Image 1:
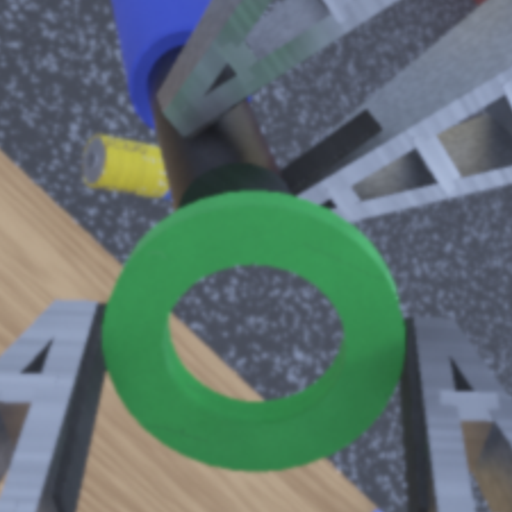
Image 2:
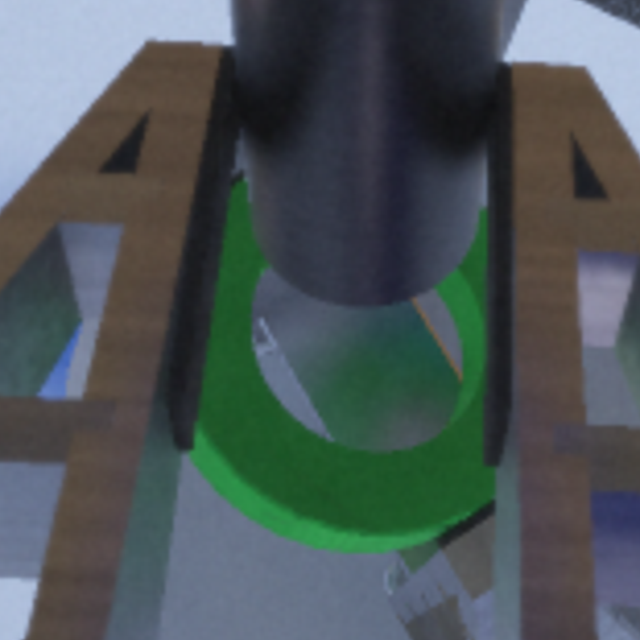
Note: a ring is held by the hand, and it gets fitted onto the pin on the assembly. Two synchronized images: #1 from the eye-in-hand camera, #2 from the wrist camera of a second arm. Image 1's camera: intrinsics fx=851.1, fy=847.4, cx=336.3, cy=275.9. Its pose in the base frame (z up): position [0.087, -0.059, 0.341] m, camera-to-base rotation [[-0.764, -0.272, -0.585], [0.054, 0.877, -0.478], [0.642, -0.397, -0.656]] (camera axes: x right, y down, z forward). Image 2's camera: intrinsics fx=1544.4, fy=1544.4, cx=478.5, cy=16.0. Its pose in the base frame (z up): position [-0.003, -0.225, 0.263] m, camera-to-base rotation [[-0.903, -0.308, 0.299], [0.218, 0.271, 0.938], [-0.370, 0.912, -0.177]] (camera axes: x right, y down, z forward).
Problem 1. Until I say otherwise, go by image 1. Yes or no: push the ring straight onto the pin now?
No. Tilt the ring's rear end 10 deg to the right and 15 deg further from the camera, pivoting on its leading end. Shift the ring 0.0018 m to the right. Then push it straight on.
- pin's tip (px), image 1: (235, 214)
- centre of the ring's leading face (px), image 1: (257, 326)
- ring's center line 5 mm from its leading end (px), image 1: (255, 347)
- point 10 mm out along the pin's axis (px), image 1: (249, 255)
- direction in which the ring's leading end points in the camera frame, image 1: [-0.04, -0.40, 0.92]
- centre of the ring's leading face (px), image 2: (371, 329)
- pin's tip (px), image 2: (365, 205)
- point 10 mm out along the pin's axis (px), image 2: (364, 276)
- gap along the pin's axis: 0.0226 m
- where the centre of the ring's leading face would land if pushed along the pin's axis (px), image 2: (373, 180)
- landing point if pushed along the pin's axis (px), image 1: (225, 225)
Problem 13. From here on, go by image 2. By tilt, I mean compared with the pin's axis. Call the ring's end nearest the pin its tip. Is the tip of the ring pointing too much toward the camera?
Yes
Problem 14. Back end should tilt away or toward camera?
toward
